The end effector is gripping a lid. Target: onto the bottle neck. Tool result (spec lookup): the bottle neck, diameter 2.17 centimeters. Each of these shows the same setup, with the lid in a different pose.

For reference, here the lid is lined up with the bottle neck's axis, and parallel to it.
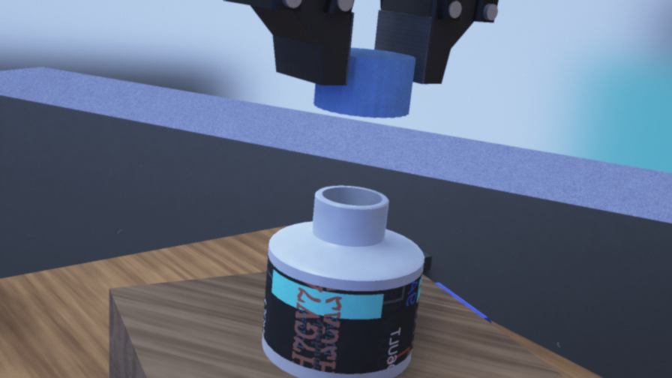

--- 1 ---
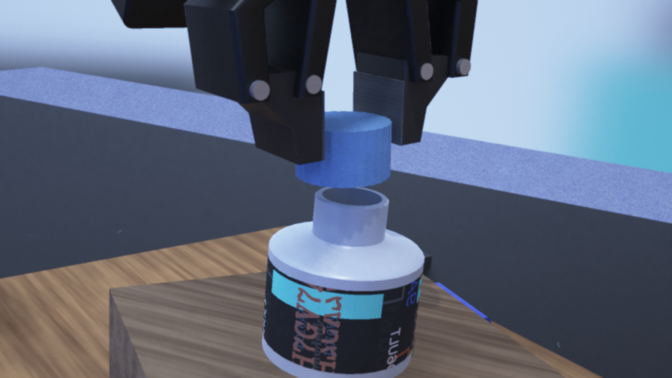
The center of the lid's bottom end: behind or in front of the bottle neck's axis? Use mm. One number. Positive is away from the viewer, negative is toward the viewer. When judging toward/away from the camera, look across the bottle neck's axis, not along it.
-2.6
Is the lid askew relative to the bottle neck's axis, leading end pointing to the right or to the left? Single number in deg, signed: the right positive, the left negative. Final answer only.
5
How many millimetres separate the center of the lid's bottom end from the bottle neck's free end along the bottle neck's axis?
7.2 mm

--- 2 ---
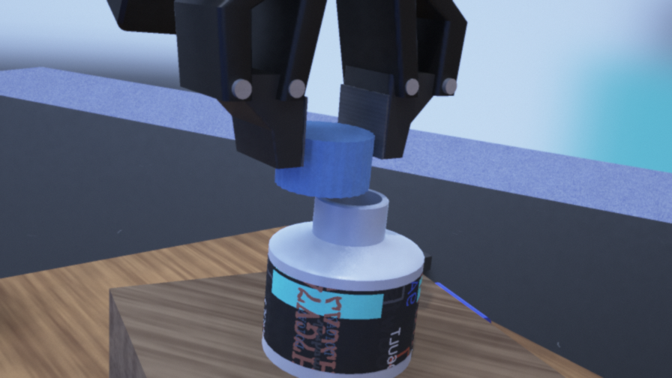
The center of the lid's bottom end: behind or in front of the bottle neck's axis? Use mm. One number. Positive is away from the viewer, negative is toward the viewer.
-3.9
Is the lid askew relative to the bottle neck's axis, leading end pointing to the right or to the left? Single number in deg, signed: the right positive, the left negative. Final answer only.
0
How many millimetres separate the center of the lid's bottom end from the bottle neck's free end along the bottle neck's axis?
4.0 mm
